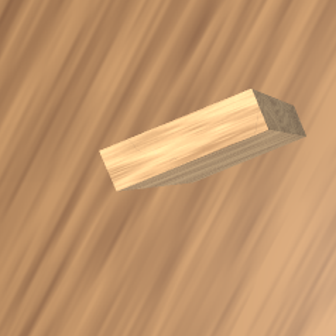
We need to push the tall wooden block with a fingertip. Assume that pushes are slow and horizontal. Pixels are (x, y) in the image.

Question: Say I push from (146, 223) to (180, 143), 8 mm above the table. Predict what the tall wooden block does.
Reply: It slides, and turns clockwise by about 10° (seen from above).
